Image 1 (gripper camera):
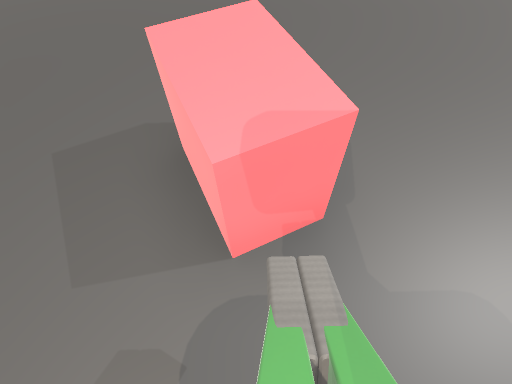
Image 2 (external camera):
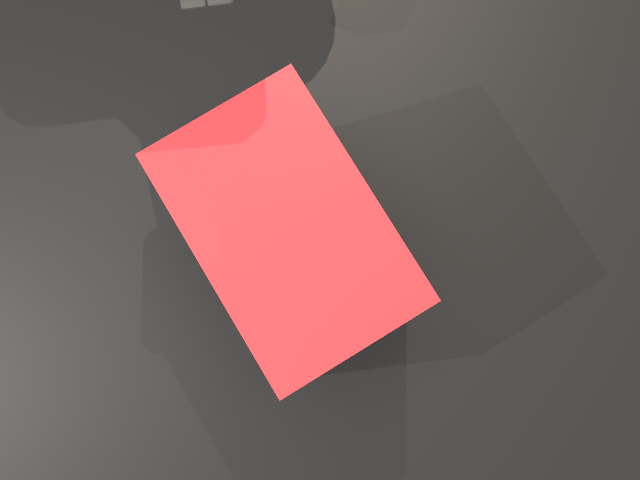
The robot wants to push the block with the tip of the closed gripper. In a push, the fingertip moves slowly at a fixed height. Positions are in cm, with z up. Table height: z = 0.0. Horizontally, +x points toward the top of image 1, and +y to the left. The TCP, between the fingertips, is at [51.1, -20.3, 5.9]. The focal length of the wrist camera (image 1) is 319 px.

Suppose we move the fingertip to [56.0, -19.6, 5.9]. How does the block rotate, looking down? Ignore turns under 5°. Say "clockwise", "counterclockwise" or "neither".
neither
